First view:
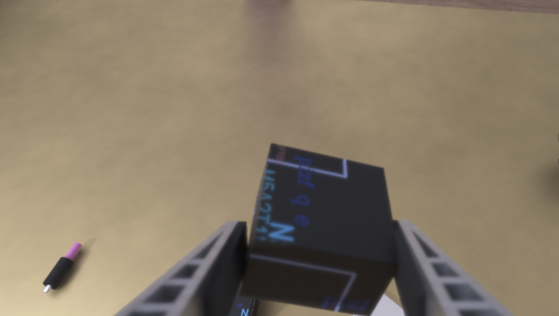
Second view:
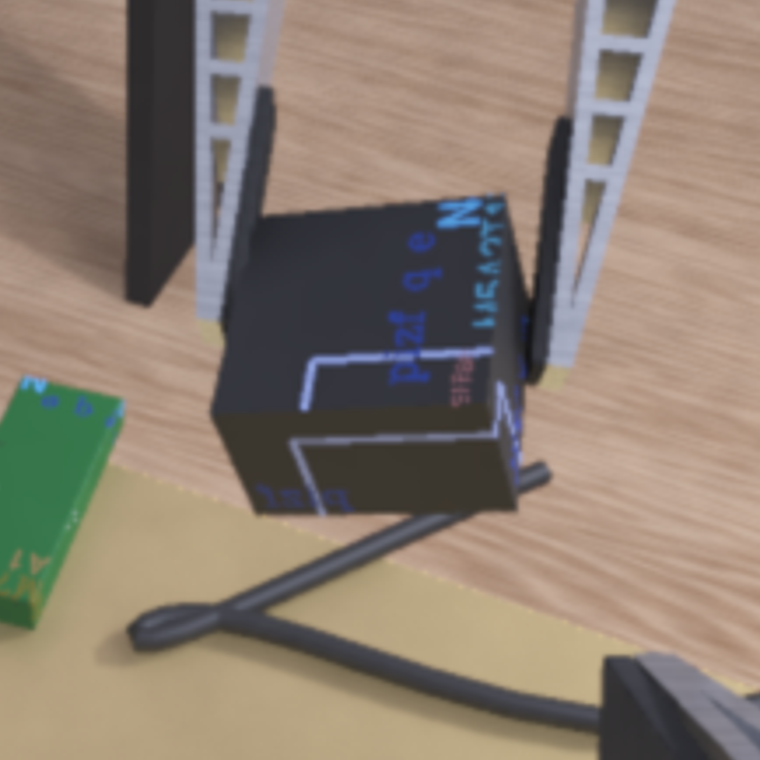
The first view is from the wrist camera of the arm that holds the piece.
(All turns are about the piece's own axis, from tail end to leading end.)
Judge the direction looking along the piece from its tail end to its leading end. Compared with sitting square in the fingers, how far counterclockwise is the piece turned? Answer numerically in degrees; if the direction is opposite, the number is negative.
-16
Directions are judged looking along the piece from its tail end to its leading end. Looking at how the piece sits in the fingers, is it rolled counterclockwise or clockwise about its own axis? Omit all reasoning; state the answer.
Clockwise
